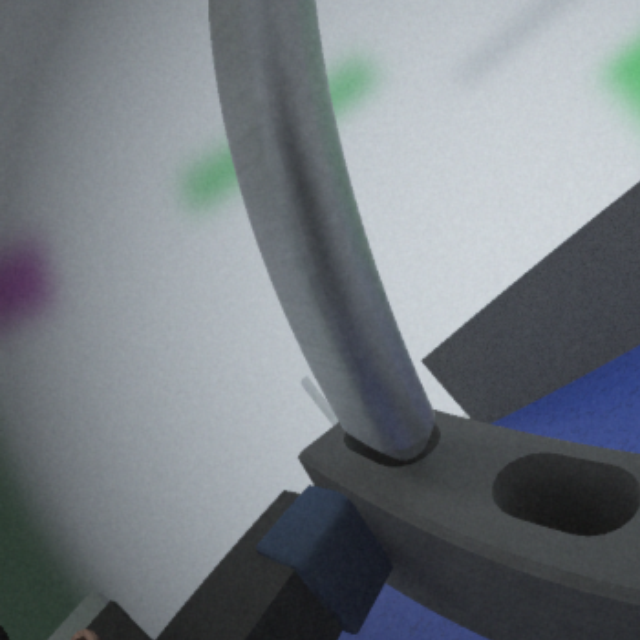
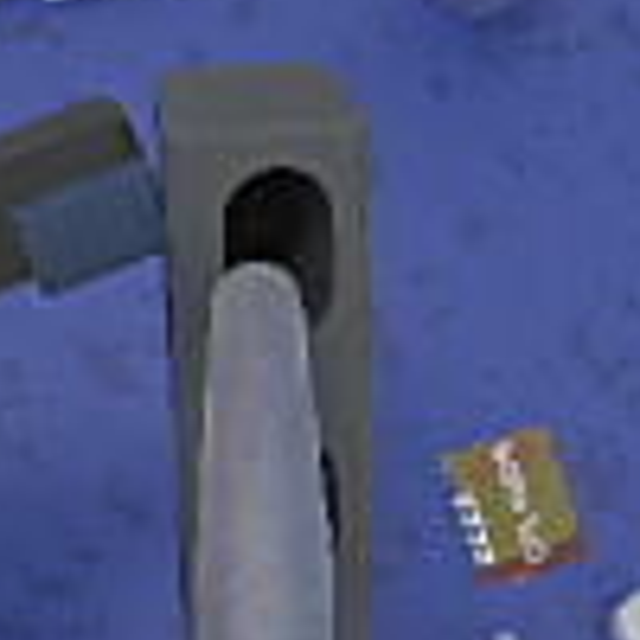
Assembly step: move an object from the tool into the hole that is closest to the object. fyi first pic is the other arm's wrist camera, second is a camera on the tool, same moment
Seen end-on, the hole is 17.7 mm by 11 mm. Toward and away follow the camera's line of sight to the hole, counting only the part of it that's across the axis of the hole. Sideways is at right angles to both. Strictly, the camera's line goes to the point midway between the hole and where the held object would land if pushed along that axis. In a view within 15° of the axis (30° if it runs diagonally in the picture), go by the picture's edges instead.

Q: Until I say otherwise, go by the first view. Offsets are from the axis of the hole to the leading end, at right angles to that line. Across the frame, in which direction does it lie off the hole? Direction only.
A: right
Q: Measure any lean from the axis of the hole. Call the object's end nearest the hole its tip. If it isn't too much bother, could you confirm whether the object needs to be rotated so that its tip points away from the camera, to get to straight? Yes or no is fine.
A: No
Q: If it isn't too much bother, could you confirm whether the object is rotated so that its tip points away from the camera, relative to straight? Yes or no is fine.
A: Yes
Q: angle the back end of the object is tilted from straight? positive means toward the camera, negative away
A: +2°
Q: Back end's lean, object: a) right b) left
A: b
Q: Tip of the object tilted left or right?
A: Right
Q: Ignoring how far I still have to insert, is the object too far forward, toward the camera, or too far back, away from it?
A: It's too far forward.
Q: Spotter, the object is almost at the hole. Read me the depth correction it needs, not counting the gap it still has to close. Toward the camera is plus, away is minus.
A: -6.8 mm
